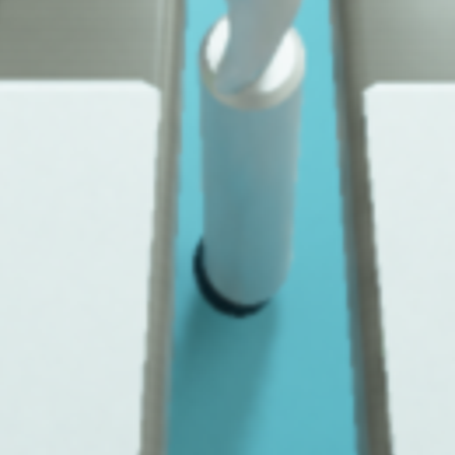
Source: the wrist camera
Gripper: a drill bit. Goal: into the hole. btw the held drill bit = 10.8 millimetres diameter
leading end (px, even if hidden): (247, 259)
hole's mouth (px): (235, 267)
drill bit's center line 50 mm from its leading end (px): (251, 41)
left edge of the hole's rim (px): (192, 262)
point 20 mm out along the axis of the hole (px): (280, 197)
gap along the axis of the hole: 3.4 mm
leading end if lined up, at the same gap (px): (242, 256)
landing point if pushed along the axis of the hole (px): (240, 270)
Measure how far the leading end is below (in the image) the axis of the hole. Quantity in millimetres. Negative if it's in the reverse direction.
0.2
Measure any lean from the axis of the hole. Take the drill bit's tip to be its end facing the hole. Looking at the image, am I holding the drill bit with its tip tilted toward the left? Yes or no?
No
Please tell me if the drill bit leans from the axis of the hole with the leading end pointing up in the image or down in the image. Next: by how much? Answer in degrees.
down, 0.1°
